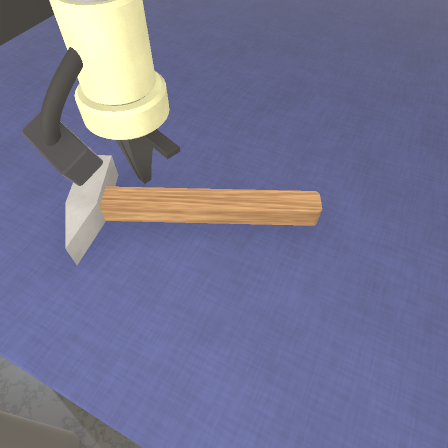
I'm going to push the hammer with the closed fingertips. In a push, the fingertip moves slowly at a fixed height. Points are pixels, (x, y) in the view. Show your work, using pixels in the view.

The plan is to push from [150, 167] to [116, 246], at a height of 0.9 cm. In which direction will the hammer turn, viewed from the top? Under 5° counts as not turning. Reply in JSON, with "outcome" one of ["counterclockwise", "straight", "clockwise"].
Center of mass: [104, 198]
Looking along the push, its line passes 3.1 cm left of the center of mass.
Pushing on the left turns it clockwise.
Answer: {"outcome": "clockwise"}
